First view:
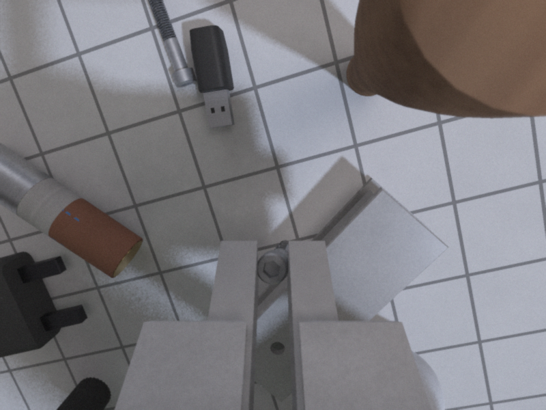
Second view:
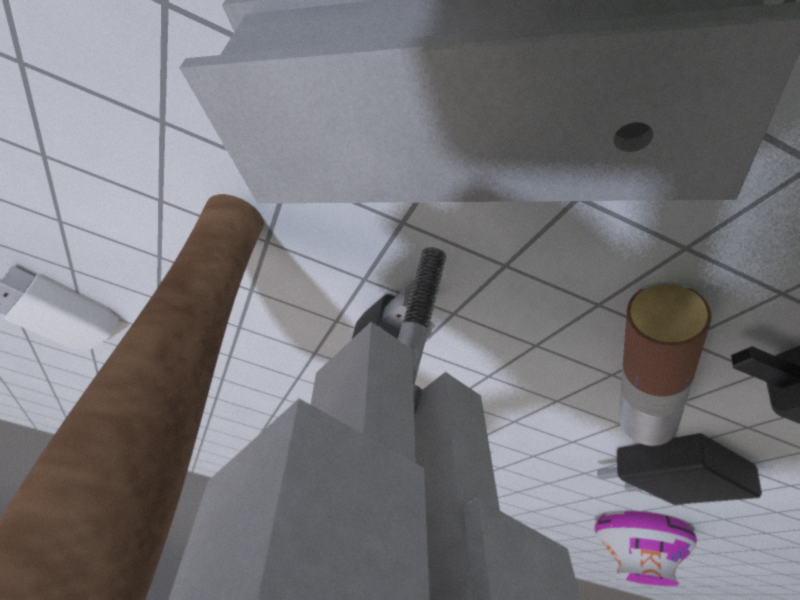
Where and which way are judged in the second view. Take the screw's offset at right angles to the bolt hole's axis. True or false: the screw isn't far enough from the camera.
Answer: False
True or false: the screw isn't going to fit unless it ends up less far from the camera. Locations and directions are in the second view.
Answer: True
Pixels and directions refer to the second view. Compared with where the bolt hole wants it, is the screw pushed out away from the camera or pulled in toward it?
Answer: Pushed out
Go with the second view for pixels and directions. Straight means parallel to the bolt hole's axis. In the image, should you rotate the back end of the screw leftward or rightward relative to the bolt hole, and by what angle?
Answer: Rightward, 5°
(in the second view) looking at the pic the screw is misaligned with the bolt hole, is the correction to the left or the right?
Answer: to the right
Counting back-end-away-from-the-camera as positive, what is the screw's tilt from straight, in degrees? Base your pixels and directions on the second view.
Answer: 9 degrees
